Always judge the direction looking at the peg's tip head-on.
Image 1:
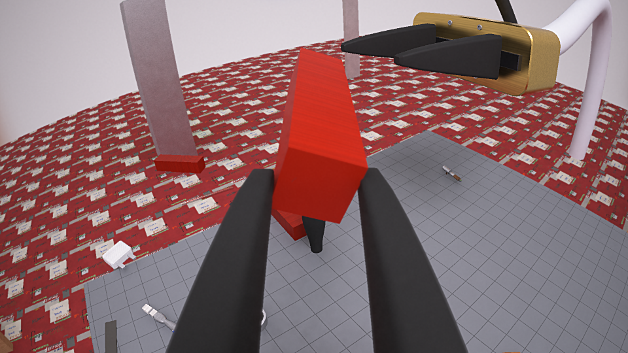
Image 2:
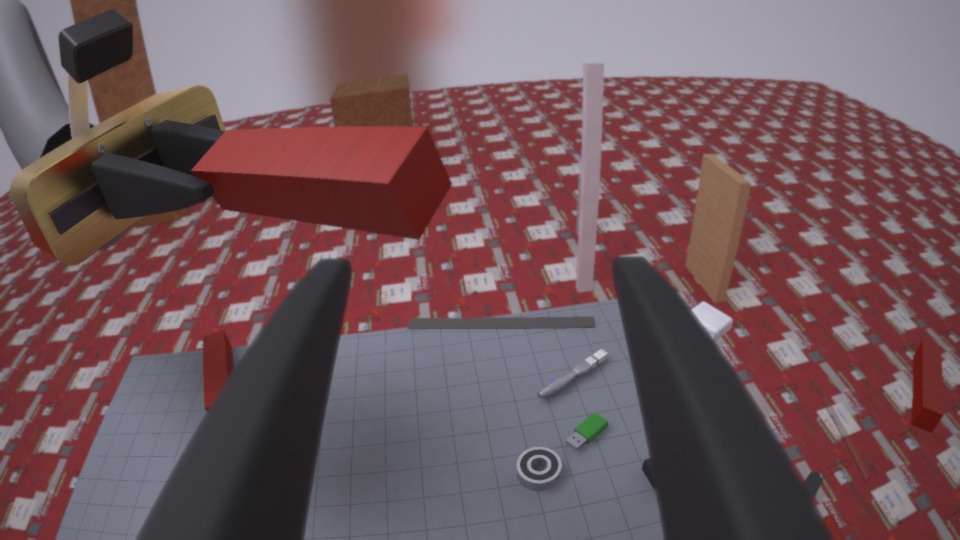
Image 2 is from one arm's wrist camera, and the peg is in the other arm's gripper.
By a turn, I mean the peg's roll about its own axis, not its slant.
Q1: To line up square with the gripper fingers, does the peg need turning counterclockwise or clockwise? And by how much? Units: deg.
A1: clockwise, 18°
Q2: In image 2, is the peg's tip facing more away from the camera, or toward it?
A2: toward
